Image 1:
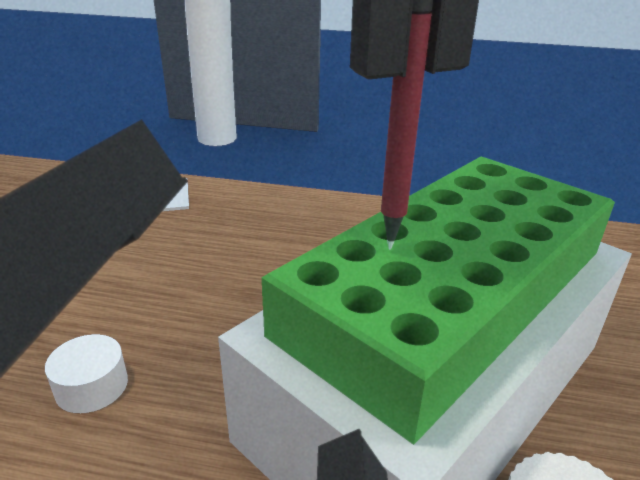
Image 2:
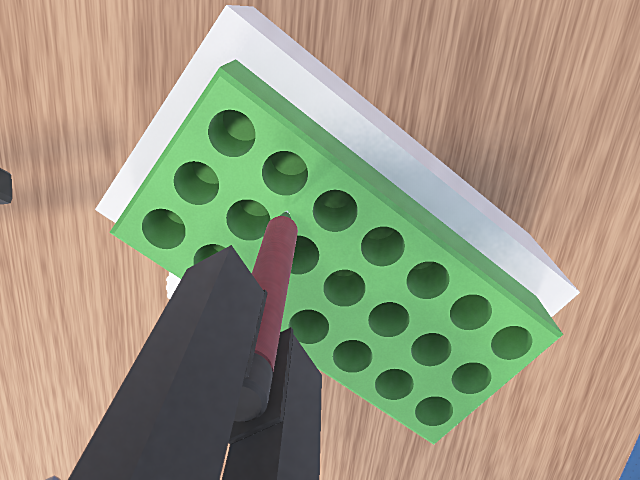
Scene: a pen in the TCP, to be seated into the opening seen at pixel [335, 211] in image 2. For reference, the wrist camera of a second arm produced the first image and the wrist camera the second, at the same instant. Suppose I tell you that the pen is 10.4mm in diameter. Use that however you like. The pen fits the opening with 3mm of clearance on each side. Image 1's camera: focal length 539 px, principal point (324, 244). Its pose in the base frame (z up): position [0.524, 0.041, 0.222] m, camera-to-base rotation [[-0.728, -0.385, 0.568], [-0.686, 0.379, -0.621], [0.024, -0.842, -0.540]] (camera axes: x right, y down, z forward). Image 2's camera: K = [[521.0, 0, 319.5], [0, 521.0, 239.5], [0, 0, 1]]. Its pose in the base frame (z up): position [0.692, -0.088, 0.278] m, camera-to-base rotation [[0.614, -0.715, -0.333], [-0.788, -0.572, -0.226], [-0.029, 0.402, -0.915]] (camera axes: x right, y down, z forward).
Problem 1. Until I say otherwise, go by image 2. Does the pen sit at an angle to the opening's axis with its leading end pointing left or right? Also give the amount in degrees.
0°

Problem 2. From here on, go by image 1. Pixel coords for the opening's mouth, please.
(389, 230)

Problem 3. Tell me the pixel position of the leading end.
(389, 248)

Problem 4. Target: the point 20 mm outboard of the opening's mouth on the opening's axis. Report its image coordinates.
(393, 189)

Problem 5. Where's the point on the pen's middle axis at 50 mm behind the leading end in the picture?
(402, 132)

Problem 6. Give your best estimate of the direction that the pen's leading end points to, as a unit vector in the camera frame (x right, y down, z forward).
[-0.02, 0.84, 0.54]

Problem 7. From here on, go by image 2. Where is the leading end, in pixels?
(286, 211)

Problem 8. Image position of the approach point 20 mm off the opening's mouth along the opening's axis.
(335, 232)

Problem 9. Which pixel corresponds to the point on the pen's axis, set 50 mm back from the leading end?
(270, 276)

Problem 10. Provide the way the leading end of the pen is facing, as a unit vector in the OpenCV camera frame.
[0.03, -0.40, 0.92]

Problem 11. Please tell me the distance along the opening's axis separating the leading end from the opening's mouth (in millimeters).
1.7 mm

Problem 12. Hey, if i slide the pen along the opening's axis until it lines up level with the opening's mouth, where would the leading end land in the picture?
(287, 210)

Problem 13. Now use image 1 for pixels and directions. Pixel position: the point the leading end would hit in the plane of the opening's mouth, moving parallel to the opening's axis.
(389, 252)

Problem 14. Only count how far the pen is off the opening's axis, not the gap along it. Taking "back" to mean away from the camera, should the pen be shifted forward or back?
back

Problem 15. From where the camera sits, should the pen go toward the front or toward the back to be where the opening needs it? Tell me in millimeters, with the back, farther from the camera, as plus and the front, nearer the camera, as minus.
+17.4 mm
